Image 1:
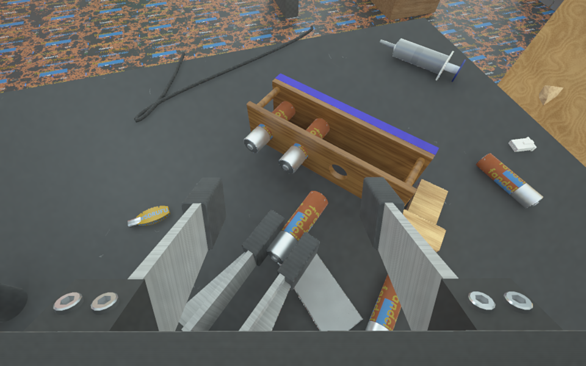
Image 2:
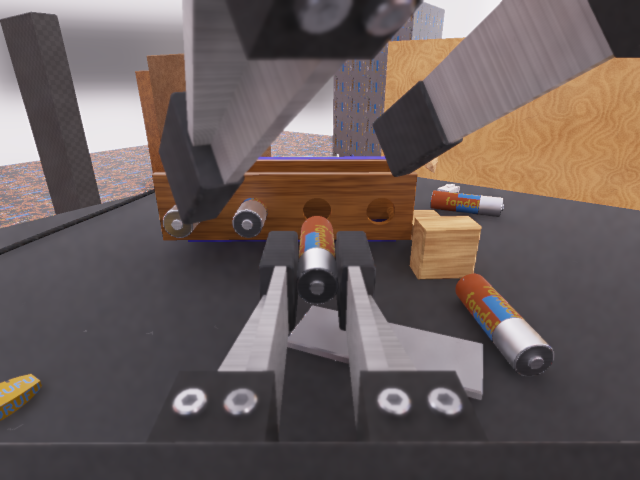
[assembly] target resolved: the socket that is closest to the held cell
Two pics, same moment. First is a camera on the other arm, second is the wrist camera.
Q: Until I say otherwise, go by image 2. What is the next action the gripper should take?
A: It's lined up and straight, so guide it straight in.
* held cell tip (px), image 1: (319, 197)
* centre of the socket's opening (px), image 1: (337, 172)
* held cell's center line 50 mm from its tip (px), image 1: (275, 257)
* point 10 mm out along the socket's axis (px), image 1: (330, 181)
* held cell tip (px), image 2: (317, 230)
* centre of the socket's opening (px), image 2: (317, 211)
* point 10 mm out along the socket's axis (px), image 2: (317, 218)
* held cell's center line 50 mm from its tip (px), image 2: (317, 286)
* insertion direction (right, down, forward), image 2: [0.00, -0.39, 0.92]
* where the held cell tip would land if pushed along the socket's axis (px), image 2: (317, 212)
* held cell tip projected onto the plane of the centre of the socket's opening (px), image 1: (337, 172)
